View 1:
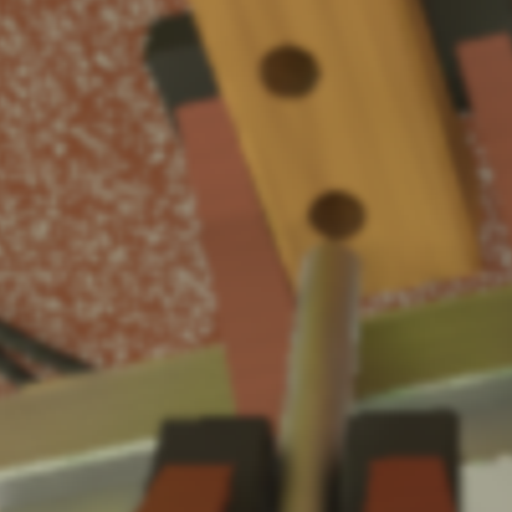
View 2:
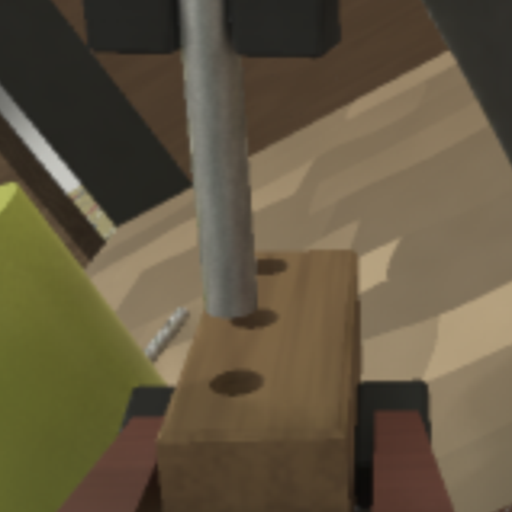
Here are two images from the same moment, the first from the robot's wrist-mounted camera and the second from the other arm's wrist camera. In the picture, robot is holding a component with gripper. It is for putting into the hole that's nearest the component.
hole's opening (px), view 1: [337, 215]
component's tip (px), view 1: [332, 266]
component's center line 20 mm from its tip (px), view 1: [318, 398]
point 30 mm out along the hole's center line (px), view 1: [316, 405]
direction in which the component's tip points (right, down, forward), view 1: [-0.02, -0.51, 0.86]
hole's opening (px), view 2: [237, 382]
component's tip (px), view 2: [231, 306]
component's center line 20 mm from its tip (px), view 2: [217, 124]
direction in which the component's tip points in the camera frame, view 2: [0.01, 0.93, 0.37]
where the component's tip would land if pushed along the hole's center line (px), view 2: [237, 382]
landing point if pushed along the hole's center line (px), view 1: [337, 215]
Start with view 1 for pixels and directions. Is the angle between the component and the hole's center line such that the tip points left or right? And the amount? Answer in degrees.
0°
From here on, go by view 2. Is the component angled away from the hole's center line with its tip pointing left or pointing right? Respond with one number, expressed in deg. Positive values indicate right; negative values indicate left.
0
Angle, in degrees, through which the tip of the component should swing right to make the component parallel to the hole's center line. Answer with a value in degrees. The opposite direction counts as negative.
0
